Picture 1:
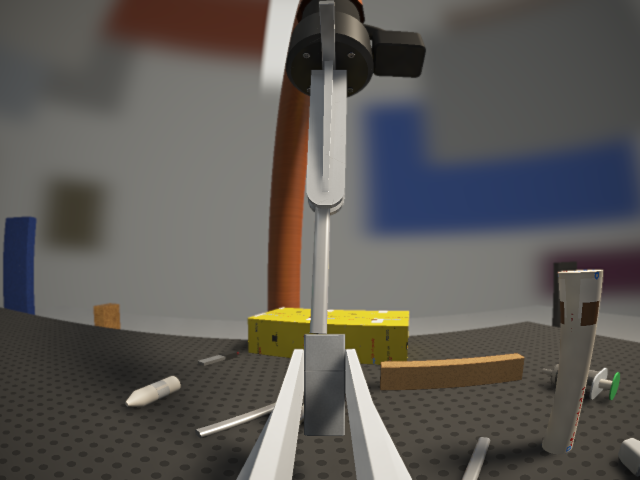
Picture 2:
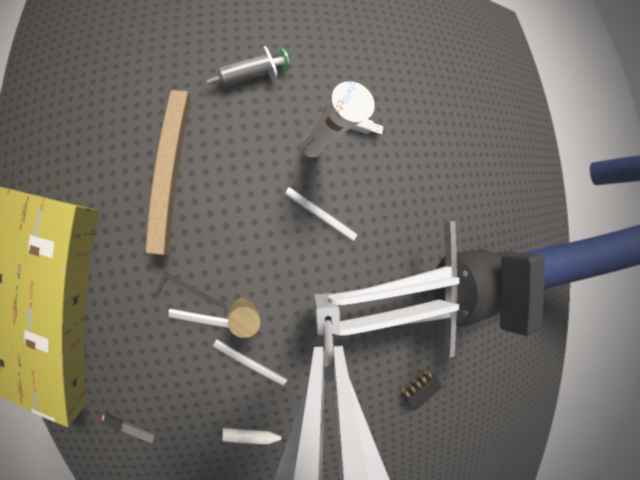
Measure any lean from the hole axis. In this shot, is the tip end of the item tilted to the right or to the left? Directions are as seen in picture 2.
It's tilted to the right.
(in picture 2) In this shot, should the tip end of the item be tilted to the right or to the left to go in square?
It should be tilted to the left.
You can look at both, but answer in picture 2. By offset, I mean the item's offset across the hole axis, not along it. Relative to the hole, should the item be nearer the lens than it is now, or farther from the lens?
Nearer
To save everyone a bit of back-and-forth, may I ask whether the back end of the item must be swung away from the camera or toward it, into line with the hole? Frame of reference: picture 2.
Away
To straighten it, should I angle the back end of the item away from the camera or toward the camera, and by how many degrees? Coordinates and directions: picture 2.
Away from the camera, 3 degrees
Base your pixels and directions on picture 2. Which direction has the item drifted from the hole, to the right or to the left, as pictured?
It has drifted to the left.
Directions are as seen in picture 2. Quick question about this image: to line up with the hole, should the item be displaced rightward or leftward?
It should be displaced rightward.
